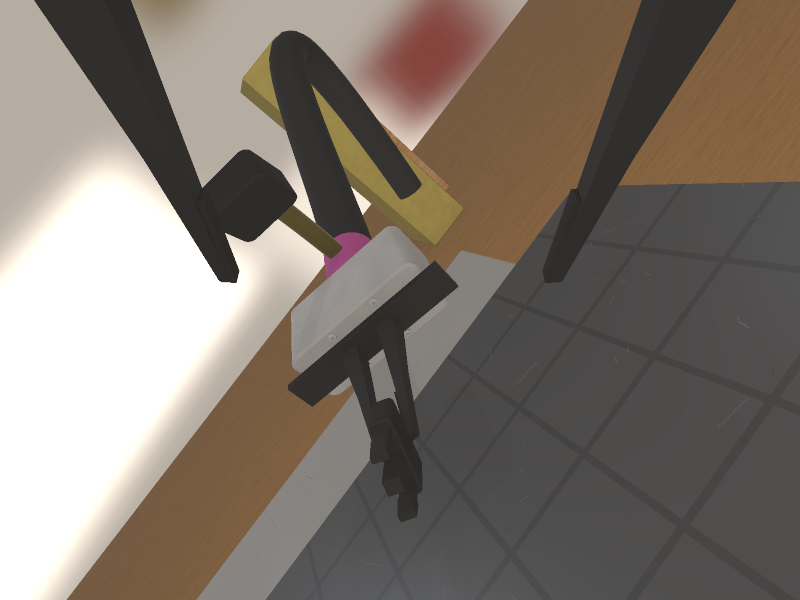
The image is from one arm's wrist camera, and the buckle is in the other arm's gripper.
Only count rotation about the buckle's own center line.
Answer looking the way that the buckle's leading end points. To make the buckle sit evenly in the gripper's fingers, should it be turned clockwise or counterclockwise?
Clockwise

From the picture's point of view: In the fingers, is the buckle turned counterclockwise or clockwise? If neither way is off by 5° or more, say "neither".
Clockwise

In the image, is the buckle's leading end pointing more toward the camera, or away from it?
Toward
